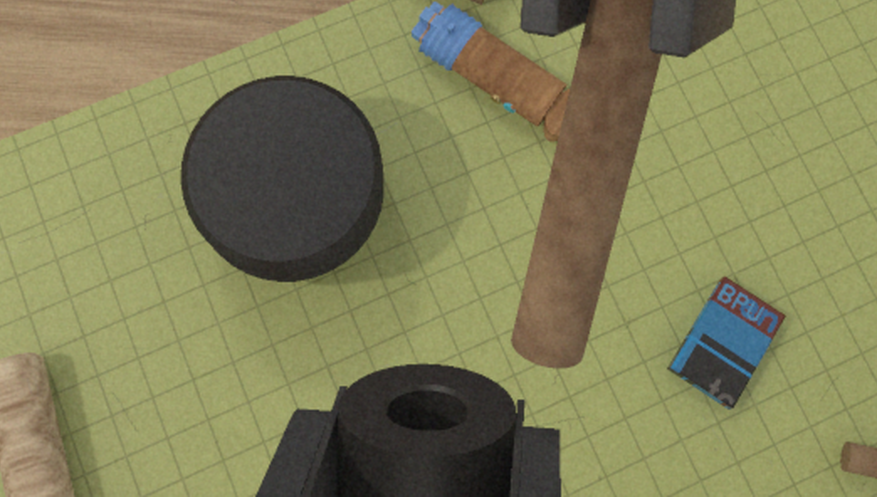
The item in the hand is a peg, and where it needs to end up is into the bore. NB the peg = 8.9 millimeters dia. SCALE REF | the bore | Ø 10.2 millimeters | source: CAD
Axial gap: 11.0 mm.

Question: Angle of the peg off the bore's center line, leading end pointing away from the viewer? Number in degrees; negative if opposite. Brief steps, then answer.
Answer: If it were straight, the peg would be seen about 63° from end-on
It's seen about 60° from end-on
Its tail end leans 63 - 60 = 3° toward the viewer, so its leading end points away from the viewer
Final answer: 3
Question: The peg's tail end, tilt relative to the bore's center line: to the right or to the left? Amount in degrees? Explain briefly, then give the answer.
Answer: Leading end at (547, 347)
30 mm back along its center line: (603, 118)
If it were straight, that would be at (563, 107)
The difference has a component of 39.8 px to the right
At about 8.9 px/mm, that's 39.8 / 8.9 = 4.5 mm
Its tail end leans asin(4.5 / 30) = 9° that way, so its leading end points to the left
Final answer: right, 9 degrees
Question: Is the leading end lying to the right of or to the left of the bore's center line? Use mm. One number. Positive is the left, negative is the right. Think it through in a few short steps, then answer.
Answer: Leading end at (547, 347), bore at (427, 406)
Gap along the axis ≈ 11.0 mm
Pushed straight in, it lands at (541, 428)
Its miss has a component of 115.1 px to the right
Scale that way ≈ 8.06 px/mm
Offset = 115.1 / 8.06 = 14.3 mm
Final answer: -14.3
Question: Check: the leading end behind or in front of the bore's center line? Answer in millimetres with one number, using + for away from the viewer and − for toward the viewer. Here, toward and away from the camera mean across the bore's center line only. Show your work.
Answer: Leading end at (547, 347), bore at (427, 406)
Gap along the axis ≈ 11.0 mm
Pushed straight in, it lands at (541, 428)
Its miss has a component of 15.1 px toward the viewer
Scale that way ≈ 4.24 px/mm
Offset = 15.1 / 4.24 = 3.6 mm
Final answer: -3.6
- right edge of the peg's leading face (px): (583, 354)
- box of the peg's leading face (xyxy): [511, 326, 583, 368]
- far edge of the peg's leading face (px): (546, 328)
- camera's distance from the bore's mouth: 15.6 cm
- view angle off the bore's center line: 60 degrees
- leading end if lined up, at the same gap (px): (430, 326)
